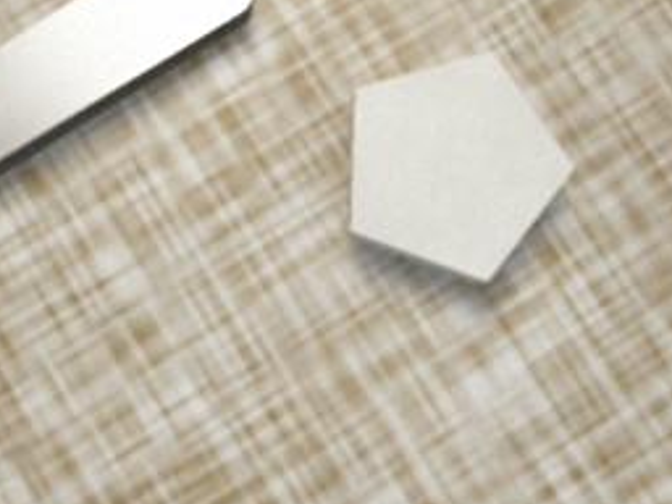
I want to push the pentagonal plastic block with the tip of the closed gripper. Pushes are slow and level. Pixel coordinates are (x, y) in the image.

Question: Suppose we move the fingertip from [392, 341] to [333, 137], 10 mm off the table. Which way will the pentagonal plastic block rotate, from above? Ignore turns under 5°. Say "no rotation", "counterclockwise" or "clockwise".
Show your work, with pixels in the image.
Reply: In the image, it goes mostly up.
The center of mass is at [446, 168].
The push's line passes left of the center of mass.
Pushing up, left of the center of mass, turns it clockwise.
Answer: clockwise
